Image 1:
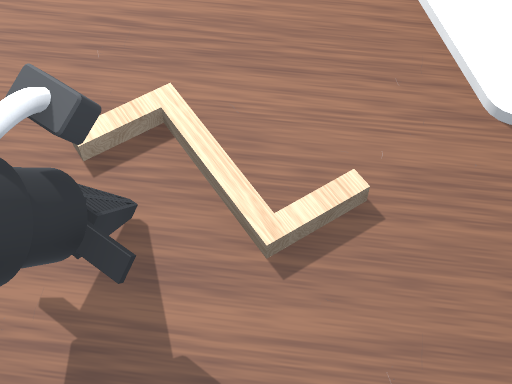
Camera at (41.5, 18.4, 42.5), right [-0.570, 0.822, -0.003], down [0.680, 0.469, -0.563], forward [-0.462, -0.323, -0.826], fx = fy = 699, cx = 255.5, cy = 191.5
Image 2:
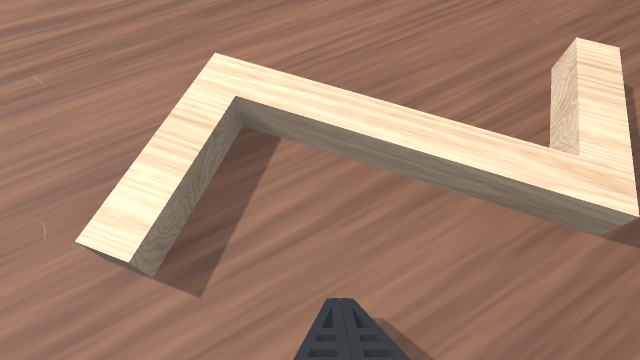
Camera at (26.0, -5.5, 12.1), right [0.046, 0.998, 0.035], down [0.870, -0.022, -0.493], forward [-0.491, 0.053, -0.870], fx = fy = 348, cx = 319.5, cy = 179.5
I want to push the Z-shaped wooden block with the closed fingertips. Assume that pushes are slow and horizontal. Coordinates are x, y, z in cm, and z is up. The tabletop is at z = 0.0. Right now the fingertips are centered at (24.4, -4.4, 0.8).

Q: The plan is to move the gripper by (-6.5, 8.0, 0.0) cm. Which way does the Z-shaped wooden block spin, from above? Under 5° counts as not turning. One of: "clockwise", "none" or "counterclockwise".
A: counterclockwise

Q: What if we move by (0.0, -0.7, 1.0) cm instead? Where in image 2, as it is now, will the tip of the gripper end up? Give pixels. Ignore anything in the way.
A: (317, 309)
